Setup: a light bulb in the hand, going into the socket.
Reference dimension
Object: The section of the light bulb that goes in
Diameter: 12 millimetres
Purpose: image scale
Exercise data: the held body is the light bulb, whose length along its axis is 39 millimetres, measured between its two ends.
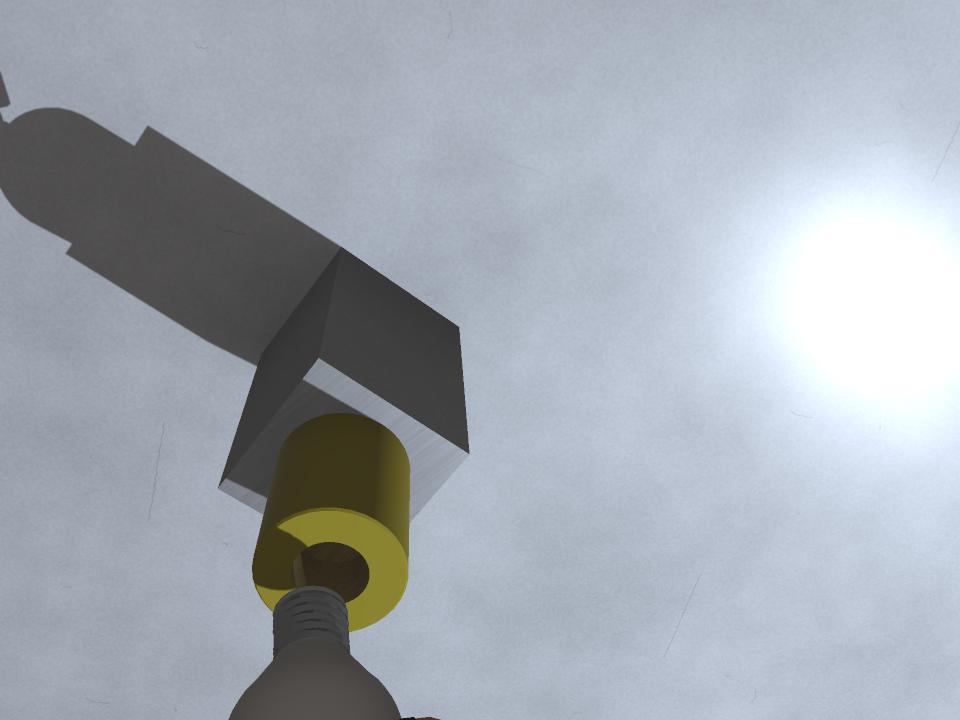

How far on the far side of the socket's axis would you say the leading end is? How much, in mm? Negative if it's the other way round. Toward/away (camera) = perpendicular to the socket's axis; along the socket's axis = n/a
1.5
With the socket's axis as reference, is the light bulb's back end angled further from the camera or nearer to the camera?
further
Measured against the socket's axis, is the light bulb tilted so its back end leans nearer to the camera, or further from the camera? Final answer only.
further
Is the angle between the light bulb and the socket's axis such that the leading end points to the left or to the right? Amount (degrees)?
left, 7°
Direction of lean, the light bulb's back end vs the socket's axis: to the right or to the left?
right
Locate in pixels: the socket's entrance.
[330, 574]
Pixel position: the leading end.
[310, 611]
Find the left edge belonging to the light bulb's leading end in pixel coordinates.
[274, 610]
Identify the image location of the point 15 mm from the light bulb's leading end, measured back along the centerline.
[312, 683]
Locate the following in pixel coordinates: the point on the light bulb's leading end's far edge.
[306, 637]
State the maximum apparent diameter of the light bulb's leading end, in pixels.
73 px
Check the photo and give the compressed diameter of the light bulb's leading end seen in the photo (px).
53 px
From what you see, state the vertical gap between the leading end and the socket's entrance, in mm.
8.2 mm
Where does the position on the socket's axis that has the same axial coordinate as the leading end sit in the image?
[326, 605]
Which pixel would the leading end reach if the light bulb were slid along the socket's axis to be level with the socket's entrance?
[315, 579]
